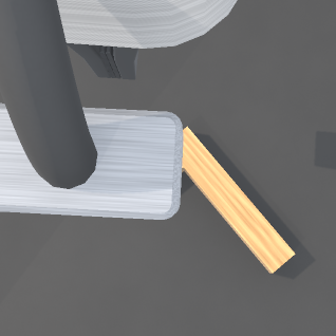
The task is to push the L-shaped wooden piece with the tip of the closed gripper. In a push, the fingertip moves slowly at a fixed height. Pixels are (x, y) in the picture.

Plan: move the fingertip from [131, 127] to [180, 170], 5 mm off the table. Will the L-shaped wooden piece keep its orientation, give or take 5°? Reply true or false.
true
